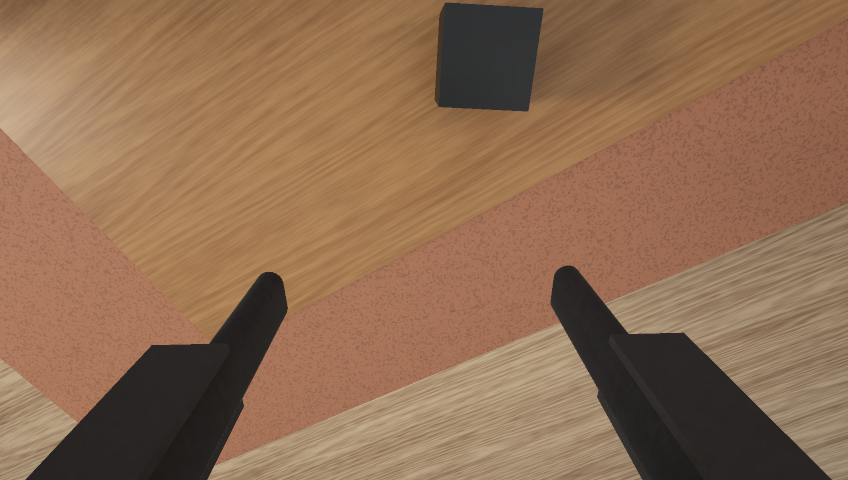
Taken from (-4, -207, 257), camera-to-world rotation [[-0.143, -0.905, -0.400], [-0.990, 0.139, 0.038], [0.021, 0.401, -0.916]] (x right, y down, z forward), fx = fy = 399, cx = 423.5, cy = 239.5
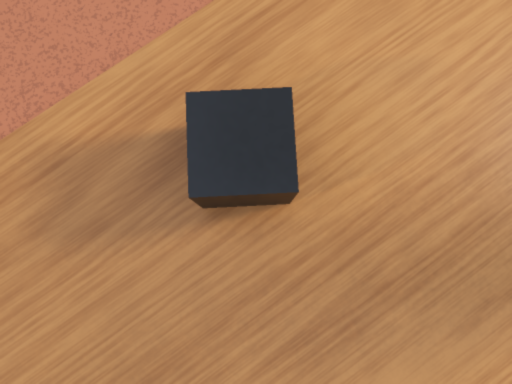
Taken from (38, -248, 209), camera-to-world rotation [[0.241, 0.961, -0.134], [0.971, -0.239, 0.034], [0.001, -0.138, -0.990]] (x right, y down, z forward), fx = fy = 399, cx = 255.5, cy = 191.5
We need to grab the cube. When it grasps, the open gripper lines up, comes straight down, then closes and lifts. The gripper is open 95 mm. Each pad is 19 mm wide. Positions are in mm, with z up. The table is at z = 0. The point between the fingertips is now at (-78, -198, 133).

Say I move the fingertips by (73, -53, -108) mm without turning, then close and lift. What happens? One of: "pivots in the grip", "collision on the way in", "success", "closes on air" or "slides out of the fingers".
success
